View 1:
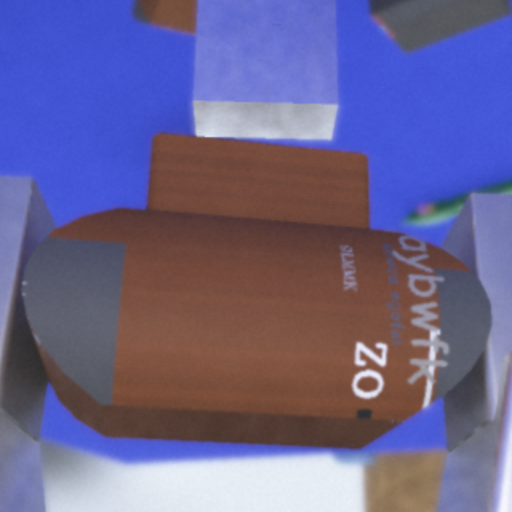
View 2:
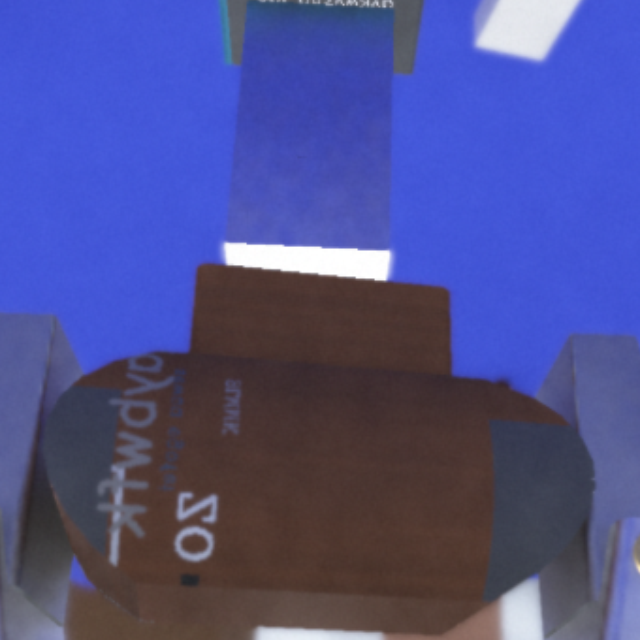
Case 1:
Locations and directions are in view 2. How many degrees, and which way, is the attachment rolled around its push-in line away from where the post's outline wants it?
7° clockwise.

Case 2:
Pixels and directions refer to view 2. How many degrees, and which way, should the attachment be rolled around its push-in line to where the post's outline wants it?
7° counterclockwise.

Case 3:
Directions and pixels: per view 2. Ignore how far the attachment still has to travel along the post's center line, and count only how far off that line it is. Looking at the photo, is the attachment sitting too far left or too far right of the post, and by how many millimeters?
Too far right, 1.1 mm

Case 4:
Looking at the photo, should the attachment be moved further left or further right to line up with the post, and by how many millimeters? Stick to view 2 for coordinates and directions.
Further left, 1.1 mm

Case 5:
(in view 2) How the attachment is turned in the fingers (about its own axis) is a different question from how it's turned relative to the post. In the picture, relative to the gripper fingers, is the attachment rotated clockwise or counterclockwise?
It's rotated clockwise.

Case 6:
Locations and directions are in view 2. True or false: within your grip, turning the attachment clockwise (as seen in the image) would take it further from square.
True

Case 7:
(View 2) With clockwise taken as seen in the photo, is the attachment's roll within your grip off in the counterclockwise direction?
No

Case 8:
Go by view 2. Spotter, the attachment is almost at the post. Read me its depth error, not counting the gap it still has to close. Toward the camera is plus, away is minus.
+2.0 mm
